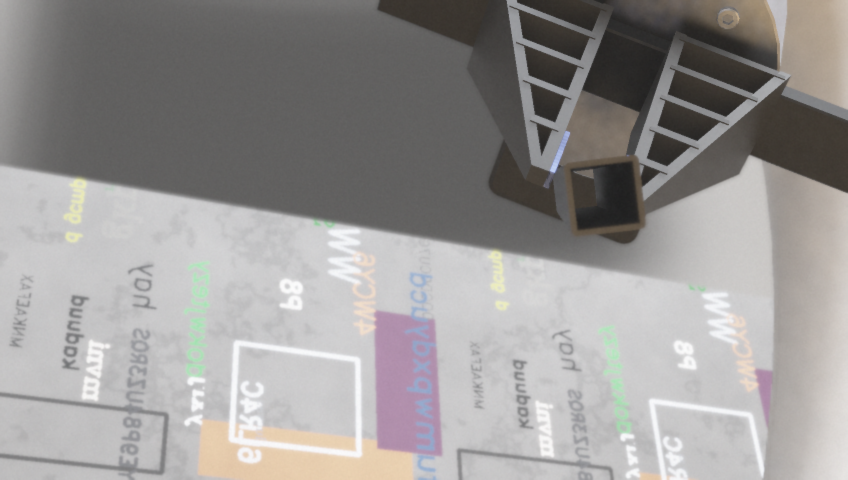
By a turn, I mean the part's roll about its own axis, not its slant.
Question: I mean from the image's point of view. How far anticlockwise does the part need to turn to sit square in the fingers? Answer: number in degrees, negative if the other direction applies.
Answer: -29
